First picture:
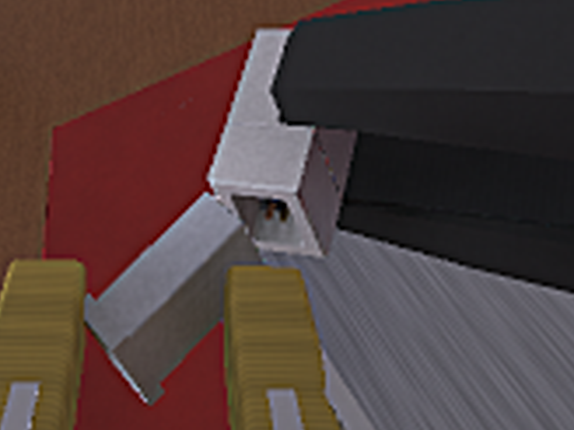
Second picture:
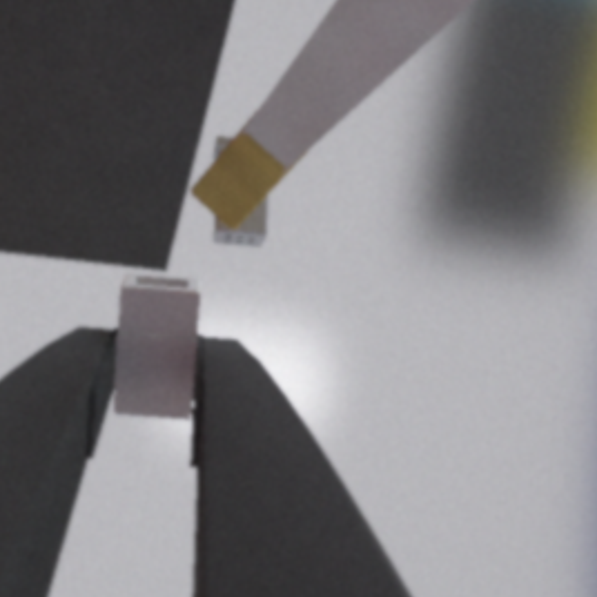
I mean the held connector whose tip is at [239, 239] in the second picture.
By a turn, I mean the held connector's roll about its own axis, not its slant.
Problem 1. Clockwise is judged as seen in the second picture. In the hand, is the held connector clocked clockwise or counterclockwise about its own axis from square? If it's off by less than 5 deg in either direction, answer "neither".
clockwise
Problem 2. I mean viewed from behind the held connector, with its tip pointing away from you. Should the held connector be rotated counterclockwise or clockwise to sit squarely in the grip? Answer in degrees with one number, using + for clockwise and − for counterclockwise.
32
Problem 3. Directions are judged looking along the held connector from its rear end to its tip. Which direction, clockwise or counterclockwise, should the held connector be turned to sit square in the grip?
clockwise
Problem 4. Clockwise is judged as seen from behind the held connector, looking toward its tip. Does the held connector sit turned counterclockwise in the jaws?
yes
